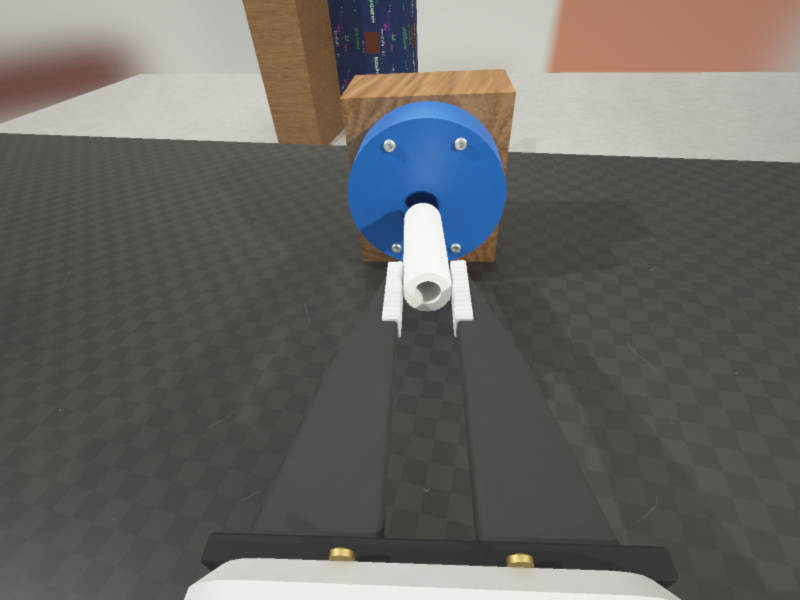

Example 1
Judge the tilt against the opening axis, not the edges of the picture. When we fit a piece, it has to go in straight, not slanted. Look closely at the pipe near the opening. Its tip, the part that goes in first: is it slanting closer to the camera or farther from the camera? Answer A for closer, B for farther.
B
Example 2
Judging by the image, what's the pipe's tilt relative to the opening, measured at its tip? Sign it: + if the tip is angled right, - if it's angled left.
-3.3°
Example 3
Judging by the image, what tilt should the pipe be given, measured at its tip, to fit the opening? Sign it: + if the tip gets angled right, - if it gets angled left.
3.3°
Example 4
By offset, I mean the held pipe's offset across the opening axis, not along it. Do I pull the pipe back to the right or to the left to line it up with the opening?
left
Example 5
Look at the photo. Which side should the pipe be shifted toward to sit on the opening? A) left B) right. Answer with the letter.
A
